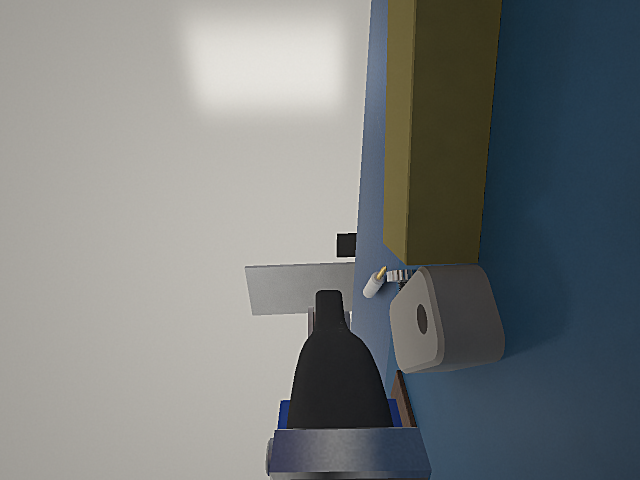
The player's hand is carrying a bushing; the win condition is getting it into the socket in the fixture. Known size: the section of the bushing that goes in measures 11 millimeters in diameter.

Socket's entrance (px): [421, 319]
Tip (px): [349, 324]
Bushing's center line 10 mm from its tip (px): [324, 324]
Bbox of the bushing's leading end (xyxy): [348, 310, 350, 338]
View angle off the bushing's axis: 85.2°
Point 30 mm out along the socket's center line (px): [347, 322]
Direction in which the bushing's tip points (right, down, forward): [1.00, -0.02, 0.00]
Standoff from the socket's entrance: 28.6 mm
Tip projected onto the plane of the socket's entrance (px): [418, 321]
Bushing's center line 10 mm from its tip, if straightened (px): [325, 325]
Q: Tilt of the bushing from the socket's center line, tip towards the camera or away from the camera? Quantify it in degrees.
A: 2.1° towards
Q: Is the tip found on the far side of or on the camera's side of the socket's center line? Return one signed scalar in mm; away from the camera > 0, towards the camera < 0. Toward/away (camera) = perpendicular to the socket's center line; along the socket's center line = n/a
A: 4.5
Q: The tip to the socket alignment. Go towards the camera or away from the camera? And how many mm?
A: 4.5 mm towards
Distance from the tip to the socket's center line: 4.6 mm
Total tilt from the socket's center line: 2.7°
